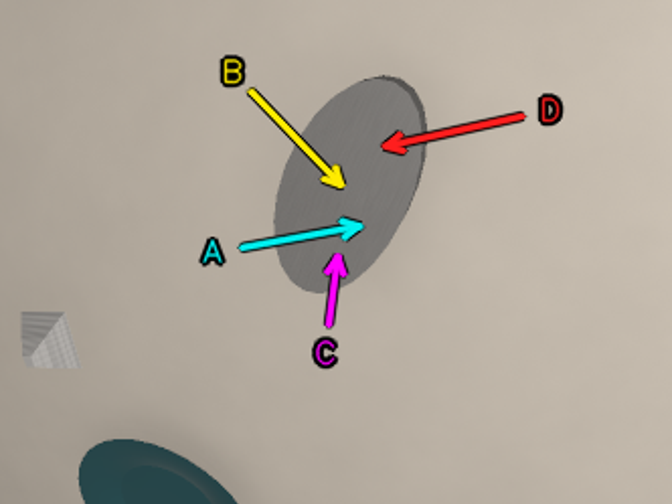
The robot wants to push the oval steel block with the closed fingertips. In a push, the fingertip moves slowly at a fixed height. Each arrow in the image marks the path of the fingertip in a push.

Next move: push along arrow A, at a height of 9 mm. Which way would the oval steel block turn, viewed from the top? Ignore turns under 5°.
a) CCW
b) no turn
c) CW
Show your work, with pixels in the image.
The push goes from (242, 247) to (359, 226).
In the image, it goes mostly right.
The center of mass is at (347, 187).
The push's line passes below the center of mass.
Pushing right, below the center of mass, turns it counterclockwise.
Answer: a
